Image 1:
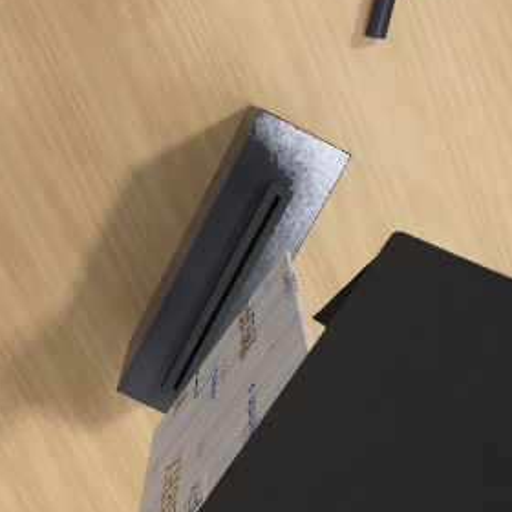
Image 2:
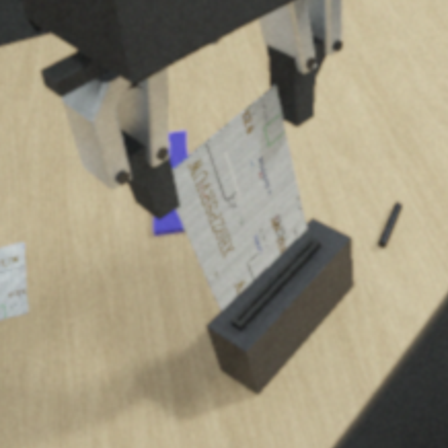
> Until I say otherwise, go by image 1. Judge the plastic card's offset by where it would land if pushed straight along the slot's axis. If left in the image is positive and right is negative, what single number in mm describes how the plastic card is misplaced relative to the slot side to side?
+2.9 mm
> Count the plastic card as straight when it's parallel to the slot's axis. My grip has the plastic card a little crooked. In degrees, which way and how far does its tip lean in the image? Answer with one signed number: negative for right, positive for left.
-3°
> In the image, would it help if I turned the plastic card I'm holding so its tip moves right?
No
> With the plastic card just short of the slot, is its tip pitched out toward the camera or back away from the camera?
Out toward the camera
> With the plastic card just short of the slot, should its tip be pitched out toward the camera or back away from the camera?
Back away from the camera
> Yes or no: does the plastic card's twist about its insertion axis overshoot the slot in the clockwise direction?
Yes
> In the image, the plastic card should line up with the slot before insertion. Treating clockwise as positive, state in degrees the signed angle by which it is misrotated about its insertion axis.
+6°
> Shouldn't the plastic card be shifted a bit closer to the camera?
Yes
